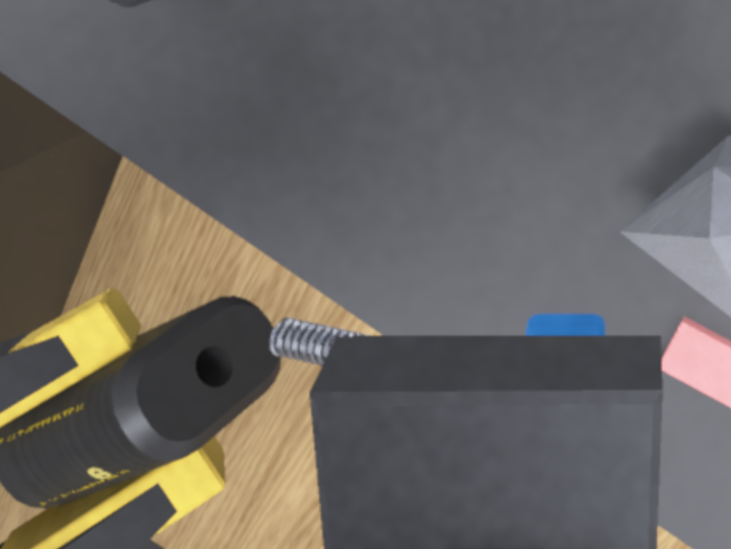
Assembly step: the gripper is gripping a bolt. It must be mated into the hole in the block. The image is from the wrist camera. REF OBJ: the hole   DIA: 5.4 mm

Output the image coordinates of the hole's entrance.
[214, 366]
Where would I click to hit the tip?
[281, 336]
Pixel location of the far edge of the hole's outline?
[231, 359]
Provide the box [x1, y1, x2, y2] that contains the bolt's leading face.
[268, 317, 293, 355]
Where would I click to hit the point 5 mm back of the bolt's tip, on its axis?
[315, 343]
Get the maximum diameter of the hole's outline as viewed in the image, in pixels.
42
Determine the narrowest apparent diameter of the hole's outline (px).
37
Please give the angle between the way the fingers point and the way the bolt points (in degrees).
70
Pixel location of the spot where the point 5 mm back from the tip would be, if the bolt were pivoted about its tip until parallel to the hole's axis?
[308, 324]
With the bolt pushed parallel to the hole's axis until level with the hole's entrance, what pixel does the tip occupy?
[220, 362]
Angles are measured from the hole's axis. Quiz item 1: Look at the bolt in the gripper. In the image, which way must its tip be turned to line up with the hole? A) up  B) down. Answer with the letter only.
B
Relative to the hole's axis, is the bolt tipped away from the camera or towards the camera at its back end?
Away
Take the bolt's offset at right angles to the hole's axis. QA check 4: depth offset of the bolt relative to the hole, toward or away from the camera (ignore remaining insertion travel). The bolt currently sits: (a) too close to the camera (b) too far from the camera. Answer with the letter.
b
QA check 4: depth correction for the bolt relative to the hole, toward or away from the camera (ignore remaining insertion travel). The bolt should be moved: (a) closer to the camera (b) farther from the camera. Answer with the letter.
a
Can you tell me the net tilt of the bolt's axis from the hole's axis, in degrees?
32
